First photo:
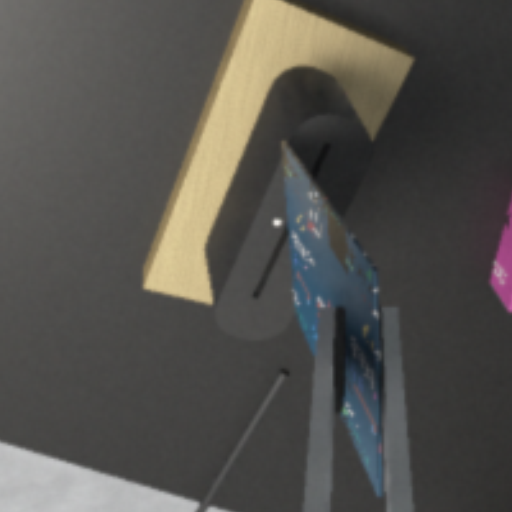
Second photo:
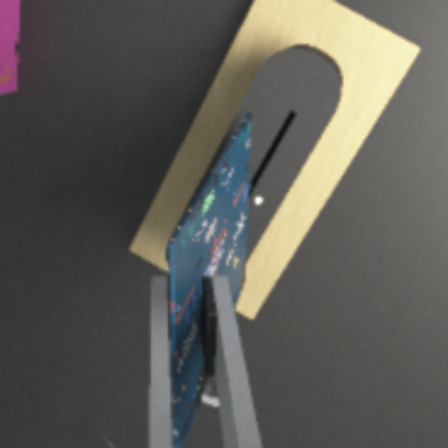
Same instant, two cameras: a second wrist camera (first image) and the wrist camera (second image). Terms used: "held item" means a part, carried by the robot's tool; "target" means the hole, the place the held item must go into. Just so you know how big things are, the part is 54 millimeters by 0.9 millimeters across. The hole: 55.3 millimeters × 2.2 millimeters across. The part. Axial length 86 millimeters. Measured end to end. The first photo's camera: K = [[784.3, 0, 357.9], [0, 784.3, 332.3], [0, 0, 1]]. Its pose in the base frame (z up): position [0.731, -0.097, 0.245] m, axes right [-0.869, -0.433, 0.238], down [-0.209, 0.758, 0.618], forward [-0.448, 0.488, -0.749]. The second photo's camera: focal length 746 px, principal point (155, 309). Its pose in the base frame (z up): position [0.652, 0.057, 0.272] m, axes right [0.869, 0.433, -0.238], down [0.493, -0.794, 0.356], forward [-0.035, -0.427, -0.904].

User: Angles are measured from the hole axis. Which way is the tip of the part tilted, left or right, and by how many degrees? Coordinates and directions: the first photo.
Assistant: Left, 4 degrees
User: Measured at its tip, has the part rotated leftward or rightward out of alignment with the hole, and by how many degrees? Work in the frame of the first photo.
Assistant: Leftward, 4°
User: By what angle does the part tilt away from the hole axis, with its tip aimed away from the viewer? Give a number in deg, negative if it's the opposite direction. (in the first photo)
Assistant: +9
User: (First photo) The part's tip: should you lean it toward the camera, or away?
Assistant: toward
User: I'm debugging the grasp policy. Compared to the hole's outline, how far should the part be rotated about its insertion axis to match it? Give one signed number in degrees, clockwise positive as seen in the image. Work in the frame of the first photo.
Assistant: 26°
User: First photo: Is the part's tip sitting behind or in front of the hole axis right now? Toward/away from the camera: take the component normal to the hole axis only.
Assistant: In front
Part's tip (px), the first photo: (290, 232)
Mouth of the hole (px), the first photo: (289, 225)
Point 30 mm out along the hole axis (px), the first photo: (308, 283)
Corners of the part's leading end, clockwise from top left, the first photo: (281, 145), (285, 145), (298, 310), (295, 311)
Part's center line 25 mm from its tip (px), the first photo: (309, 268)
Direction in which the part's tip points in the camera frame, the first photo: [-0.27, -0.48, 0.84]
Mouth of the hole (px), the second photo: (247, 193)
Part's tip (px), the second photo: (247, 201)
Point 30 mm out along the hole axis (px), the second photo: (233, 218)
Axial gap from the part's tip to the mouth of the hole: 5.8 mm
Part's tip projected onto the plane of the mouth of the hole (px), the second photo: (249, 197)
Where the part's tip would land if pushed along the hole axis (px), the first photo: (286, 222)
